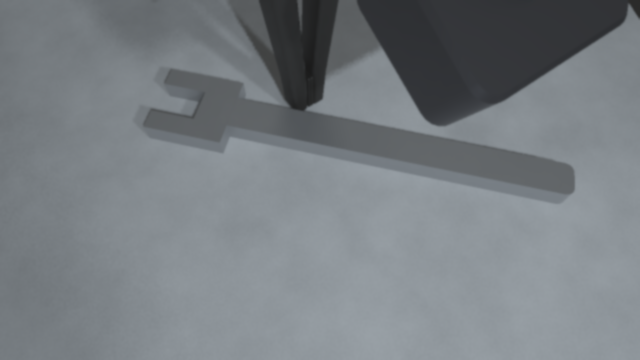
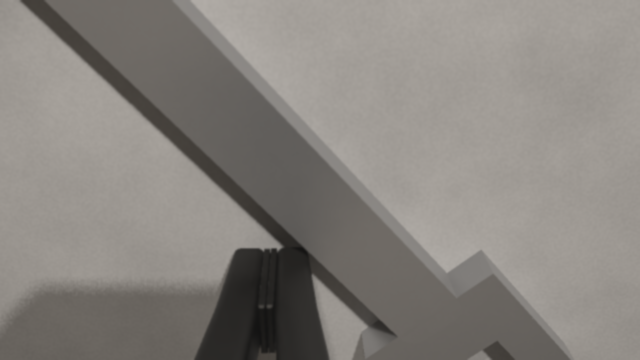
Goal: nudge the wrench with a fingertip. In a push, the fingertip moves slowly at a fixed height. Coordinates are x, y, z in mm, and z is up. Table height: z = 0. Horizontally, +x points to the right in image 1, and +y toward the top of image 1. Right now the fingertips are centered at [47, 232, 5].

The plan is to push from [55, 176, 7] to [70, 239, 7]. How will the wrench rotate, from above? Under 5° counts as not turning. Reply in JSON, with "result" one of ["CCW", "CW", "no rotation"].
{"result": "CW"}
